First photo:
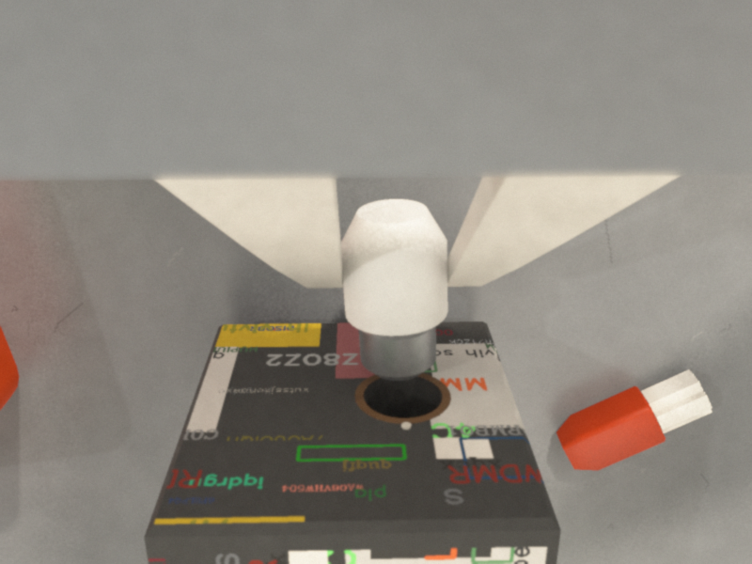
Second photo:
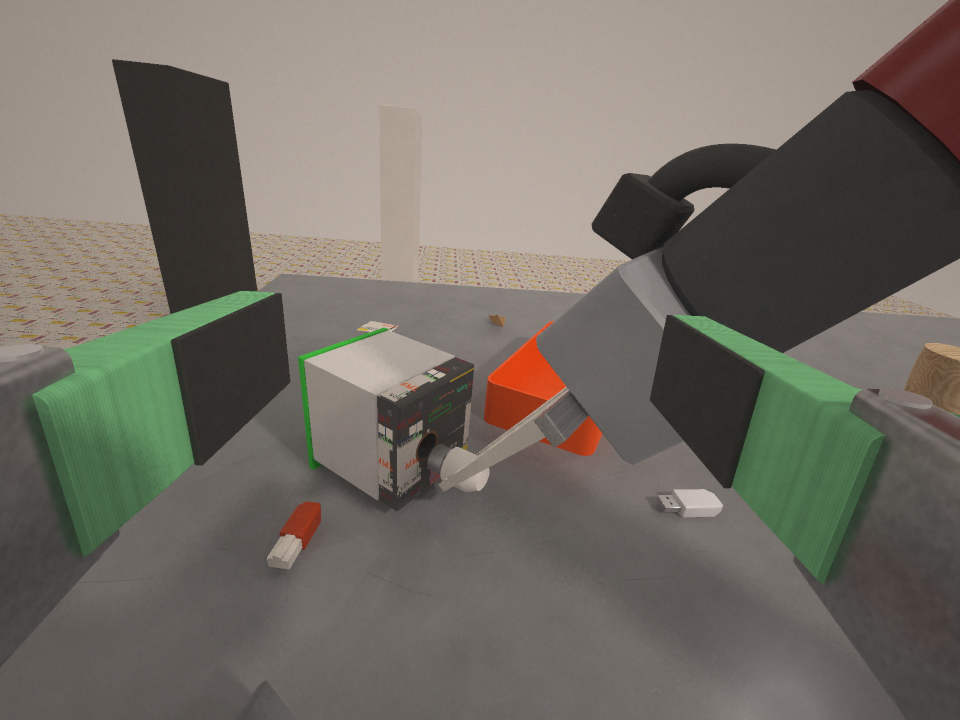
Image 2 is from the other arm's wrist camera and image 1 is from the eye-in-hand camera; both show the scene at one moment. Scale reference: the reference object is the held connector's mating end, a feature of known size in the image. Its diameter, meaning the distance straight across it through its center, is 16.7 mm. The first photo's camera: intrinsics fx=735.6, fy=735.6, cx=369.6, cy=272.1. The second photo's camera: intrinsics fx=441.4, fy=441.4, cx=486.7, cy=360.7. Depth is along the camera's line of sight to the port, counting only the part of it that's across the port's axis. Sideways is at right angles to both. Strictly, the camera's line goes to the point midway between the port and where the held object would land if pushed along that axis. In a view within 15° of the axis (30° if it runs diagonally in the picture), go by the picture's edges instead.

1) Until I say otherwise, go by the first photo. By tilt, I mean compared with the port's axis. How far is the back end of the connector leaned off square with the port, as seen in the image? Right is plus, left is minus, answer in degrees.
-3°

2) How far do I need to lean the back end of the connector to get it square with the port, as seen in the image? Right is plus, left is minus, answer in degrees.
3°

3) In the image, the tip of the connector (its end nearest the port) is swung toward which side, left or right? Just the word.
right

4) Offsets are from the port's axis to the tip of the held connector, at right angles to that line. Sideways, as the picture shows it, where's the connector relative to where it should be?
Too far left

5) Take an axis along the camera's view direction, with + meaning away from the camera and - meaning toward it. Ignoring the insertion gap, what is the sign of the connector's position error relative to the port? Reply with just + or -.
+

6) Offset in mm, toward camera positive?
-5.2 mm

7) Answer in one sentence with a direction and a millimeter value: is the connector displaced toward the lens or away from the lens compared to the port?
It is displaced 5.2 mm away from the lens.
